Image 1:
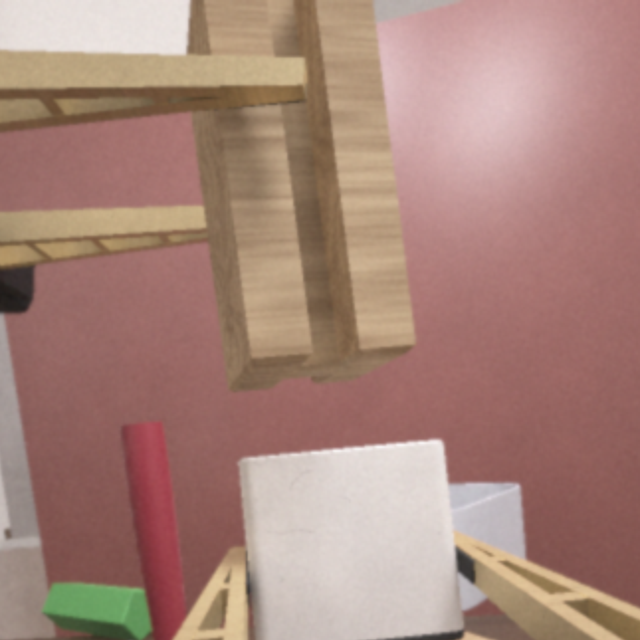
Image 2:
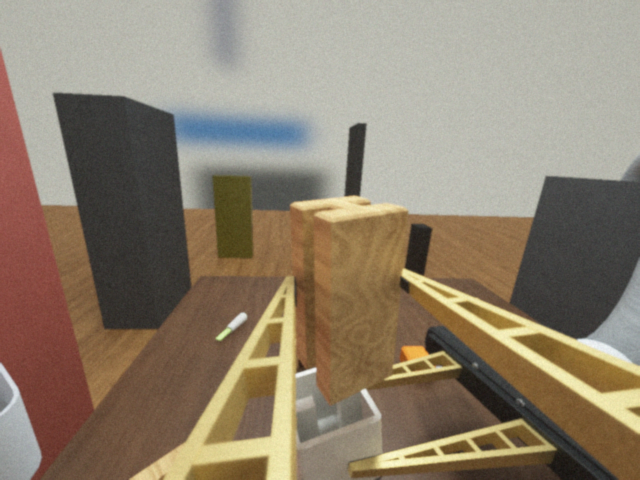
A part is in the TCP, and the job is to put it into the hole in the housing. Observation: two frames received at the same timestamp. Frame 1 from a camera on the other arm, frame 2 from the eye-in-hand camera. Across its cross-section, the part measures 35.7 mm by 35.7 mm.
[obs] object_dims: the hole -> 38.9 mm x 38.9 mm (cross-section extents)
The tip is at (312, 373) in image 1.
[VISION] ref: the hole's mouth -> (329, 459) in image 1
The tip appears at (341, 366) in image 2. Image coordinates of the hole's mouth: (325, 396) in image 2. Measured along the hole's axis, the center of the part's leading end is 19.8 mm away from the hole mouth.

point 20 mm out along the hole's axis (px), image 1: (321, 381)
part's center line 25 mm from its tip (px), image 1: (298, 268)
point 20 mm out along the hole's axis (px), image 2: (322, 367)
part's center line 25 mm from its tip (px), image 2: (342, 325)
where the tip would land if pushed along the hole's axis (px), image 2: (344, 395)
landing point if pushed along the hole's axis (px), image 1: (321, 456)
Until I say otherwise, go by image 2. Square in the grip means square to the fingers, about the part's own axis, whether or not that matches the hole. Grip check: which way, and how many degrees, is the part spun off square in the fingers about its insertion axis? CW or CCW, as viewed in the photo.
CCW 23°
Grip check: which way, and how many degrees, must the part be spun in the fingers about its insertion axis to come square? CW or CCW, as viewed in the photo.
CW 23°
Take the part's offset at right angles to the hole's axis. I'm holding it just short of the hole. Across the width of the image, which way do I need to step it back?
To the left.
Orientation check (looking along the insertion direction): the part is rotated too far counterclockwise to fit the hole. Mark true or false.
True
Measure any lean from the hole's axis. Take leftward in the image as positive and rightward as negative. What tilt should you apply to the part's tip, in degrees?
-5°
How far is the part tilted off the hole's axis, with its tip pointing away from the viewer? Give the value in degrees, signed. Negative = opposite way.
1
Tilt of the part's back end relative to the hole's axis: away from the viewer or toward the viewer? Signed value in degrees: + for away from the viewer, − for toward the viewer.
-1
